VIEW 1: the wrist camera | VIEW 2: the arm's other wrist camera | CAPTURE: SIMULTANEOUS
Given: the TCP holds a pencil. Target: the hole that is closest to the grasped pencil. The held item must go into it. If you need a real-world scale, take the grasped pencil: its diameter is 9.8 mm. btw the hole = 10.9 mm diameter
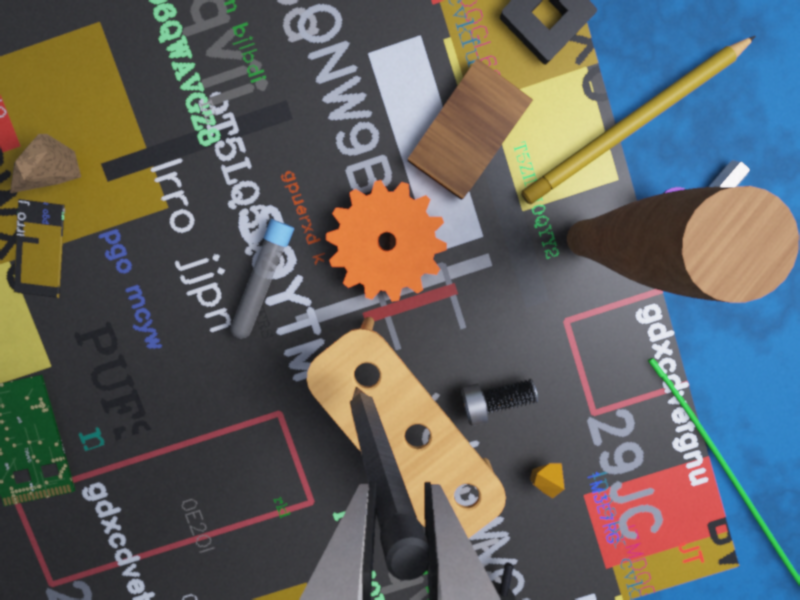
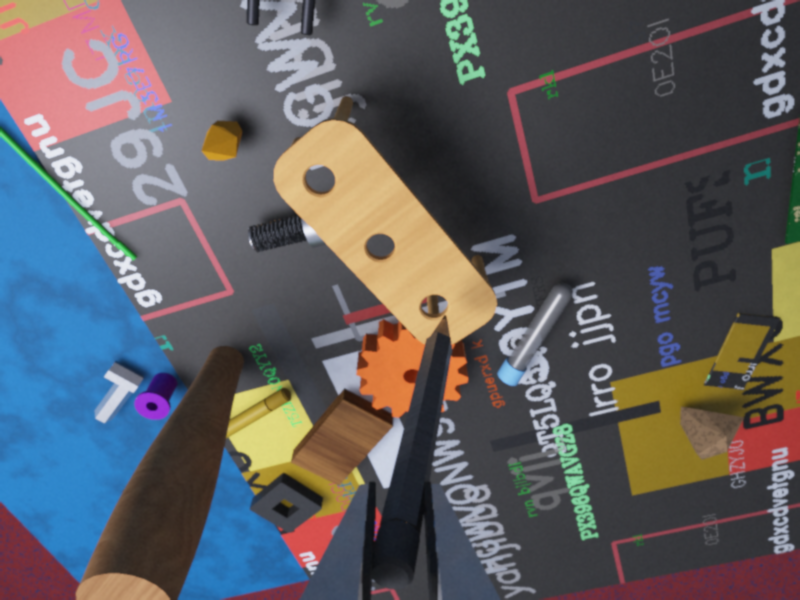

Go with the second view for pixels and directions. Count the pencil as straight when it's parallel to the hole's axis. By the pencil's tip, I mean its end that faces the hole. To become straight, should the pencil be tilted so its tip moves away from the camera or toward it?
It should be tilted so its tip moves toward the camera.

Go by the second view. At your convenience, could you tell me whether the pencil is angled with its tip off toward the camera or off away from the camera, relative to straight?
Away

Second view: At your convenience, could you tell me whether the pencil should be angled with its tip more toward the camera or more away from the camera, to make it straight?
Toward

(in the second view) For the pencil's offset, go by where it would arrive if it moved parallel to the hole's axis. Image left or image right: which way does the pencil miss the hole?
Image right

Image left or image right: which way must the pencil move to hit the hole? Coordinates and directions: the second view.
Image left

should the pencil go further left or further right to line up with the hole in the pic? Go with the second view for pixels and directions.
further left

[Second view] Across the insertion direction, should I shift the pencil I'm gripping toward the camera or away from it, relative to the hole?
I should shift it away from the camera.

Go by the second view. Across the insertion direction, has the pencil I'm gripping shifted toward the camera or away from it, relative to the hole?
It has shifted toward the camera.

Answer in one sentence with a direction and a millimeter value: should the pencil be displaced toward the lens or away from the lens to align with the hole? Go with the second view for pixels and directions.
It should be displaced 1.8 mm away from the lens.

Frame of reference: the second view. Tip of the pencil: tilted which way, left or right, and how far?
9° to the right

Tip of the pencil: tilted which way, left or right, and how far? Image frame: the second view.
9° to the right

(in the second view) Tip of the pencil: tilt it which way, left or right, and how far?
9° to the left
